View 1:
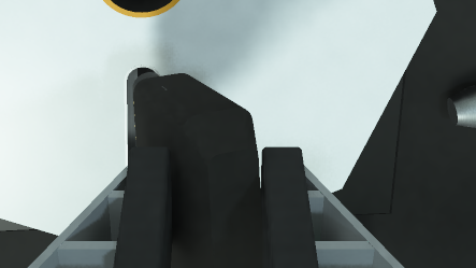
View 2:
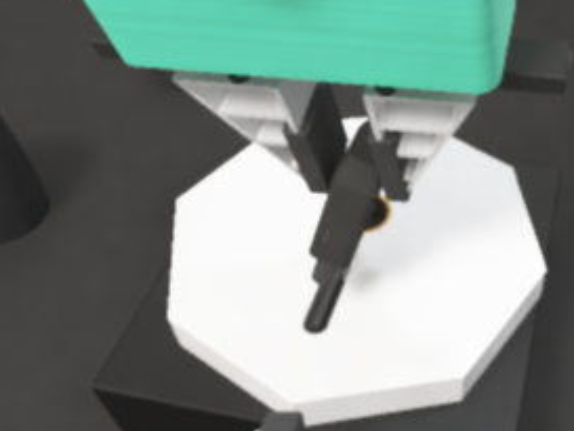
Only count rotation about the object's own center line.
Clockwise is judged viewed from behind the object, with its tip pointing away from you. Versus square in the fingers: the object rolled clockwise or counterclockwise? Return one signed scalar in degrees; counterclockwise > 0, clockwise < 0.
3
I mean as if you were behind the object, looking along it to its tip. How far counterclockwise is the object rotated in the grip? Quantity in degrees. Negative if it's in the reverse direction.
3
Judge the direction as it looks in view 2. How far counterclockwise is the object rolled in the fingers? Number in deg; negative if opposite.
3
